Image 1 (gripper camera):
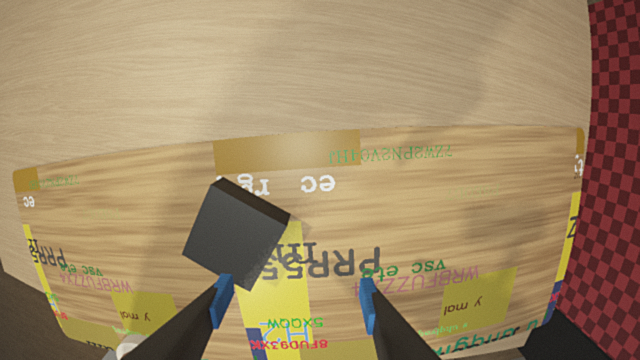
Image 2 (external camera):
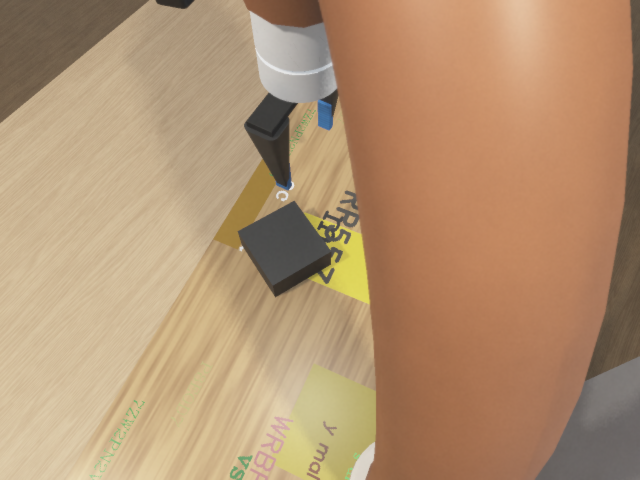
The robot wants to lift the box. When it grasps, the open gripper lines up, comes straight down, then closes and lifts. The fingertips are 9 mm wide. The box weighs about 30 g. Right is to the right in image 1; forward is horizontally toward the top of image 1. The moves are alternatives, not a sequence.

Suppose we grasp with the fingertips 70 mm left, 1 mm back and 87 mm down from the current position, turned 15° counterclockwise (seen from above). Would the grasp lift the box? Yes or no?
No

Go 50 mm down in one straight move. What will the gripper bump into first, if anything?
Nothing

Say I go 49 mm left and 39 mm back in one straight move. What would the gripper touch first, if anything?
Nothing

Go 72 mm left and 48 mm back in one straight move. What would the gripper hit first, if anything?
Nothing
